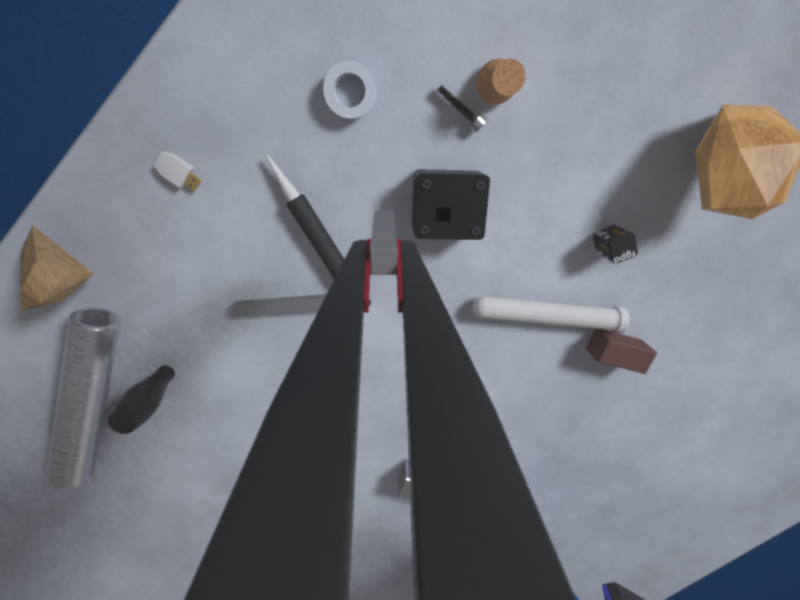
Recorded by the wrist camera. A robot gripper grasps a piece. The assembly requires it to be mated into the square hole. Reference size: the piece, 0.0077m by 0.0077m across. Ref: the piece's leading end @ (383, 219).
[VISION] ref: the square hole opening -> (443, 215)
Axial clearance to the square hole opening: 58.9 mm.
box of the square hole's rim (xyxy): [435, 207, 450, 222]
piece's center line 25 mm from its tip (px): (383, 233)
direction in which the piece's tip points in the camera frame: [-0.03, -0.37, 0.93]
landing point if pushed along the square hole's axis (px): (383, 197)
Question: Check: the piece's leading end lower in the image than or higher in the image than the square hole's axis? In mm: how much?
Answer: higher, 9.4 mm
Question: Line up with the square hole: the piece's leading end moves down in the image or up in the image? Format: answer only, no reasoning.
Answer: down
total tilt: 0 deg
